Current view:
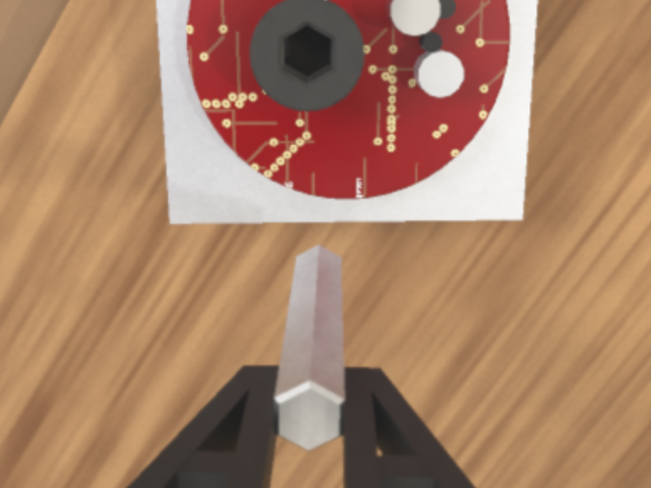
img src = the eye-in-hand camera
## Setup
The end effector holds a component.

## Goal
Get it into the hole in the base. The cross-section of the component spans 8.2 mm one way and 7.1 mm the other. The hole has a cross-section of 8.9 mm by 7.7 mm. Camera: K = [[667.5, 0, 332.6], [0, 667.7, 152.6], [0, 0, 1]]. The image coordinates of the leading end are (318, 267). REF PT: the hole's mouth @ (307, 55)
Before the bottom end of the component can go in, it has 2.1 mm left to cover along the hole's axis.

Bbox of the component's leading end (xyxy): [299, 248, 337, 287]
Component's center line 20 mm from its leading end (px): (314, 325)
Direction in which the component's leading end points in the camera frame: [0.00, -0.21, 0.98]
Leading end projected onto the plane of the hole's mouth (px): (318, 262)

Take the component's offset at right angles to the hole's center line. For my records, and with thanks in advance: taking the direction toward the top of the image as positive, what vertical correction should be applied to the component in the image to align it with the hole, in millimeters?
+34 mm

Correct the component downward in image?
No

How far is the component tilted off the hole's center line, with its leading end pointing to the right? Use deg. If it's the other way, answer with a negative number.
2

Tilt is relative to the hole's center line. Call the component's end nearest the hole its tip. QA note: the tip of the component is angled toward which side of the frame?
Right

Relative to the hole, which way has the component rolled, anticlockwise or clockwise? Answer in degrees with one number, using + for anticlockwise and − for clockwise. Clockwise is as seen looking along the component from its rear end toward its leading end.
-1

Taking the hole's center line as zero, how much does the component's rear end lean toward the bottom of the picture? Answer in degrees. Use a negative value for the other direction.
-1

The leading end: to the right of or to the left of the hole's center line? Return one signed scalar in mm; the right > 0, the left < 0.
2

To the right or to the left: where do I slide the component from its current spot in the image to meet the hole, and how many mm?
To the left, 2 mm
